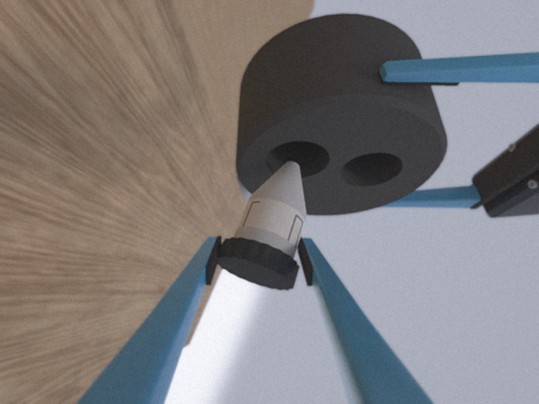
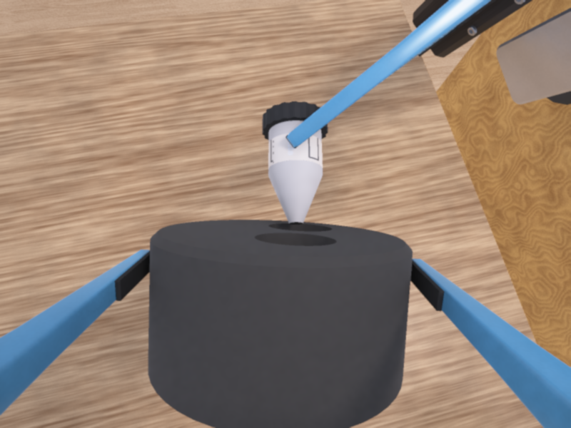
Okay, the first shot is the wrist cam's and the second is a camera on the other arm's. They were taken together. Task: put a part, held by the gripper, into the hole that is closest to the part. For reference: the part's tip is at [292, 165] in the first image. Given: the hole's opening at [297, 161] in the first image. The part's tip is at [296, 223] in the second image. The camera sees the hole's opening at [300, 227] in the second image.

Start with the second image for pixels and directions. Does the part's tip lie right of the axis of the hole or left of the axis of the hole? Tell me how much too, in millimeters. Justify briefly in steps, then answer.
Tip at [296, 223], hole at [300, 227]
Gap along the axis ≈ 1.4 mm
Pushed straight in, it lands at [295, 226]
Its miss has a component of 4.3 px left
Scale that way ≈ 2.24 px/mm
Offset = 4.3 / 2.24 = 1.9 mm
Answer: 1.9 mm left

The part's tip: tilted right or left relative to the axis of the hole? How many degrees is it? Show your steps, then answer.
Tip at [296, 223]
50 mm back along its center line: [294, 121]
If it were straight, that would be at [301, 109]
The difference has a component of 6.9 px left
At about 2.18 px/mm, that's 6.9 / 2.18 = 3.2 mm
Its rear end leans asin(3.2 / 50) = 4° that way, so its tip points right
Answer: 4° right

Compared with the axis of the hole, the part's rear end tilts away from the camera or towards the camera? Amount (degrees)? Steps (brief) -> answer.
If it were straight, the part would be seen about 84° from end-on
It's seen about 102° from end-on
Its rear end leans 102 - 84 = 18° away from the camera, so its tip points towards the camera
Answer: 18° away

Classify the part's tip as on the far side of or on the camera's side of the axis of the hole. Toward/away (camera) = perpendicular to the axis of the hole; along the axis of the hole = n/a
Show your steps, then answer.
The second image: tip at [296, 223], hole at [300, 227]
The first image: tip at [292, 165], hole at [297, 161]
Let g be the gap along the axis, d the offset away from the second image's camera, and s the offset to the right in the second image
s ≈ -1.9 mm
In the second image it looks 1.6 mm out along the axis: 0.99 g + 0.12 d = 1.6
In the first image it looks -2.3 mm across the axis (right is positive): -0.96 d + 0.27 s = -2.3
Solving: g = 1.4 mm, d = 1.9 mm
Answer: far side
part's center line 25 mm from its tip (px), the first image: [275, 214]
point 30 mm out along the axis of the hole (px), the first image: [300, 223]
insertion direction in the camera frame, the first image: [0.00, -0.88, 0.47]
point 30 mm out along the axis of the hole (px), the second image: [303, 158]
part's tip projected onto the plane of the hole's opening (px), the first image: [292, 163]
